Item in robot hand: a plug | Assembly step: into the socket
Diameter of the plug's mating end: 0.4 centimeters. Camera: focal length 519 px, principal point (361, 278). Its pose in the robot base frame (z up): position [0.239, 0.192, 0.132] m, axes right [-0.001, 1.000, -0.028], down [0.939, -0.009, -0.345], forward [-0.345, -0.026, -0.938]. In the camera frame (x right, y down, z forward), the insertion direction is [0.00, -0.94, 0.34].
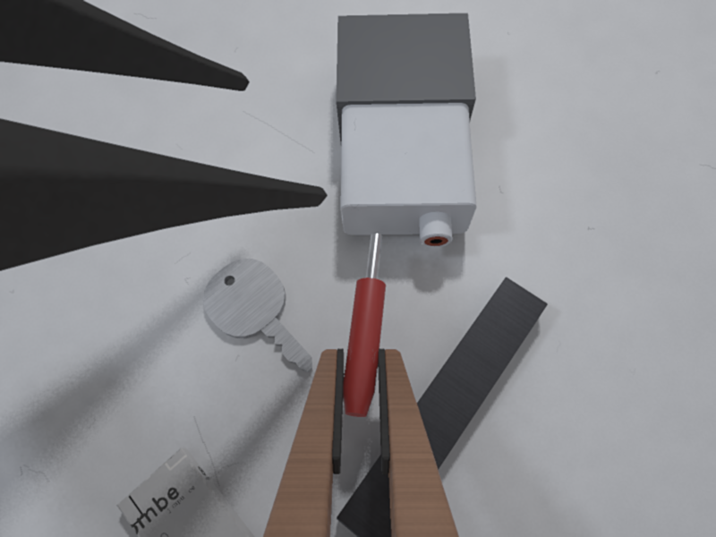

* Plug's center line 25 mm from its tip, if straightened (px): (377, 306)
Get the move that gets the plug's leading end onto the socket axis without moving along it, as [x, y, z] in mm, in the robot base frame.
[0.0, 20.4, -6.5]
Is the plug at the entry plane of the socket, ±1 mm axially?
Yes
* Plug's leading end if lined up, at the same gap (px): (436, 242)
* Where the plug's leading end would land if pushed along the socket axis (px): (376, 233)
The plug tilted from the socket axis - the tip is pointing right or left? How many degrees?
6° right
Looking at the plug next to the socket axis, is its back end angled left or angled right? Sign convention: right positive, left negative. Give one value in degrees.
-6
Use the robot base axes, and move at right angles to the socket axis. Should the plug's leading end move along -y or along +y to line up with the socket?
+y
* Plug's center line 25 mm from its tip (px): (368, 304)
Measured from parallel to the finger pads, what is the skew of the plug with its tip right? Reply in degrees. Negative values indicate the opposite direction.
7
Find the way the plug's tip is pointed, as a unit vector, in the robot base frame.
[-0.99, 0.11, -0.07]
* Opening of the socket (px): (436, 241)
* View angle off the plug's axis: 61°
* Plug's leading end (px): (376, 234)
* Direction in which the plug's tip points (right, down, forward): [0.12, -0.91, 0.41]
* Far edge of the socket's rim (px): (435, 243)
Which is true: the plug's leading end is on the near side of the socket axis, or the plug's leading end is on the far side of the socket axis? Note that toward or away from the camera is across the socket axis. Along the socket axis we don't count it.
Near side
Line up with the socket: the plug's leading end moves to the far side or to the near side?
Far side
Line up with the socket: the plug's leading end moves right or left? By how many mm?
20 mm right
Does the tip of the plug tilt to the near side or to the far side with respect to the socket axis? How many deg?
5° to the far side
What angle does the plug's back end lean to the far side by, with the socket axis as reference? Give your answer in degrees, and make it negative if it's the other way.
-5
